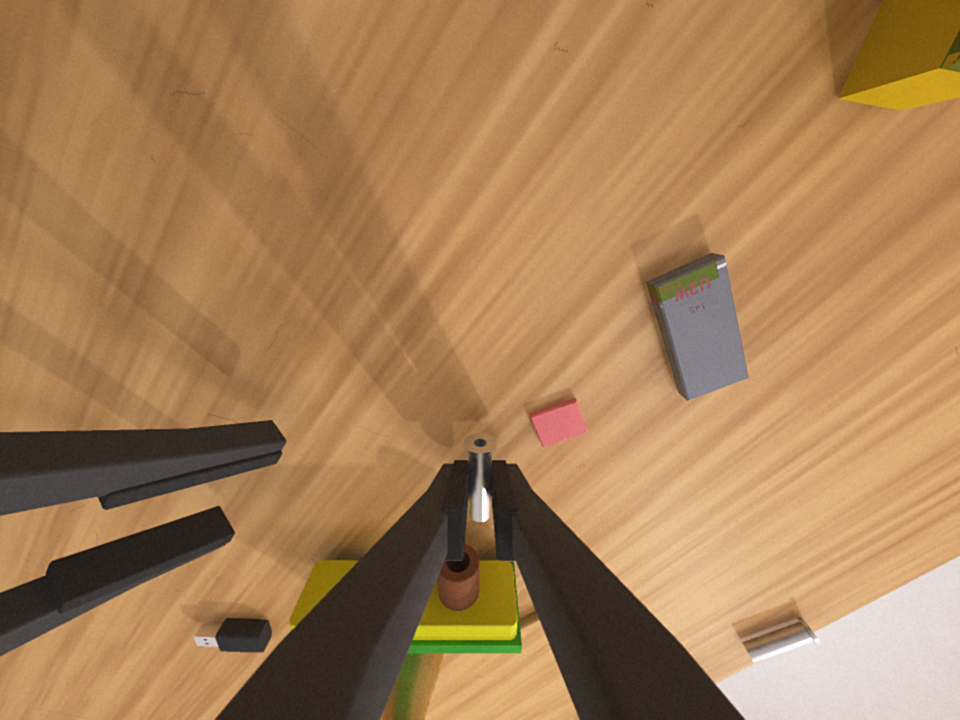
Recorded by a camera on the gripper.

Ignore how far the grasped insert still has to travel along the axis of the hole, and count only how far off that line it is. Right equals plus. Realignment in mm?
-8.9 mm
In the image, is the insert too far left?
No
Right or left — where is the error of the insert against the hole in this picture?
Right
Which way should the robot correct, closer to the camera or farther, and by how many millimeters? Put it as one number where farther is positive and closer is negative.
-2.8 mm
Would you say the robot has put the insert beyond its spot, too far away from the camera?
Yes
